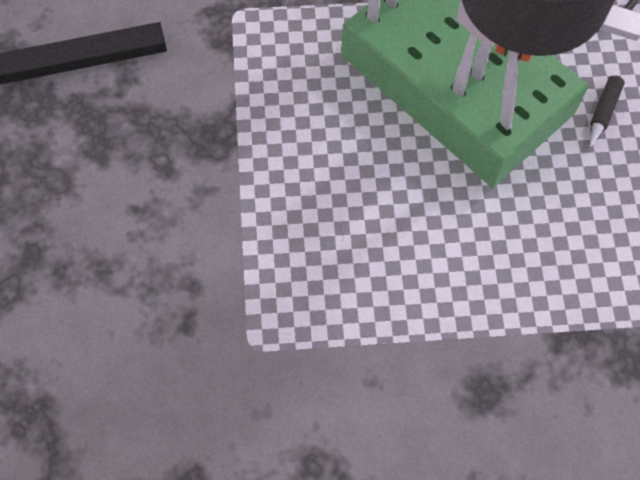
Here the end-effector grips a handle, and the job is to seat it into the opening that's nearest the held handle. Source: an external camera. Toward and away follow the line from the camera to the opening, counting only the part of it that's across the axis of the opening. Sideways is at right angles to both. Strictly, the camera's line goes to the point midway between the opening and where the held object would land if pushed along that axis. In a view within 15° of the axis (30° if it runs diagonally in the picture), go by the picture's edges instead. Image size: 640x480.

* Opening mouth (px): (503, 129)
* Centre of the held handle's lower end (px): (505, 126)
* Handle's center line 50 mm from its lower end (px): (510, 85)
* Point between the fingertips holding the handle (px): (512, 55)
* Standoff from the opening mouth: 0 mm
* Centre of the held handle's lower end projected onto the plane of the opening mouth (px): (505, 127)

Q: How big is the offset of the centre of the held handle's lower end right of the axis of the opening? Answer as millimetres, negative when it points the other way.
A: 1

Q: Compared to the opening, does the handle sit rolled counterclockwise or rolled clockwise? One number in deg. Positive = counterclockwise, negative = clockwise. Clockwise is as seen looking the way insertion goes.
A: -5

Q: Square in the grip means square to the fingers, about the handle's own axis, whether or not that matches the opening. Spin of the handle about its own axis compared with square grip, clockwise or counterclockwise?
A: Clockwise
